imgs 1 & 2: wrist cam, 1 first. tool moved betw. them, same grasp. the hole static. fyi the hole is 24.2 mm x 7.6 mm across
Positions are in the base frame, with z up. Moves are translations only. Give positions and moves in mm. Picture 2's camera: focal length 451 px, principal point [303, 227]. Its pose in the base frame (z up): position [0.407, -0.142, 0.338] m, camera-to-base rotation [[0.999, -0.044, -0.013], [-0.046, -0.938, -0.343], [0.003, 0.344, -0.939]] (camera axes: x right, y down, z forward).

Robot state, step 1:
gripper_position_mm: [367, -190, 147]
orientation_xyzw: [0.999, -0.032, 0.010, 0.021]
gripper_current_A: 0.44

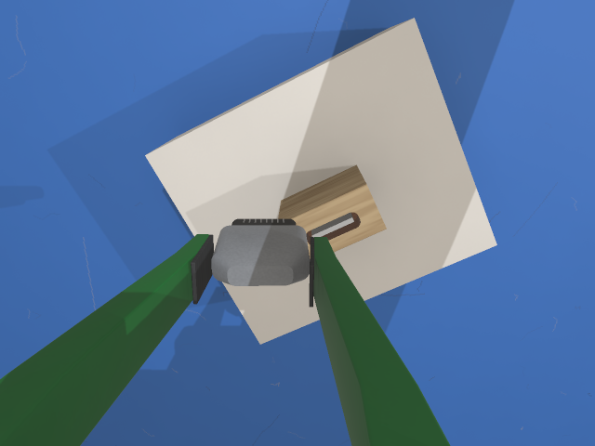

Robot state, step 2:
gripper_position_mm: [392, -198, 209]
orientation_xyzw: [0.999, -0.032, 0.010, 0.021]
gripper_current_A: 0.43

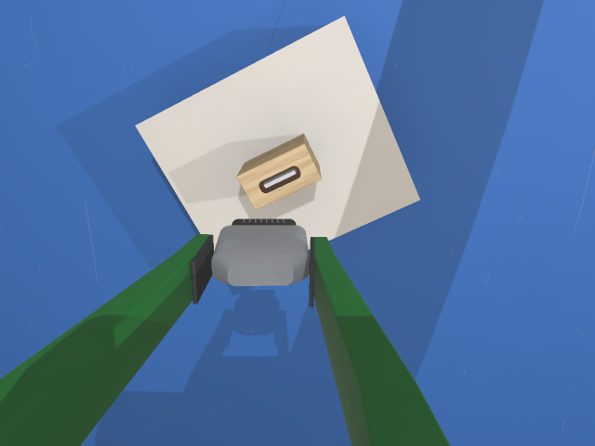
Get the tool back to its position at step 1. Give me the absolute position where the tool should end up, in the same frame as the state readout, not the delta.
[367, -190, 147]
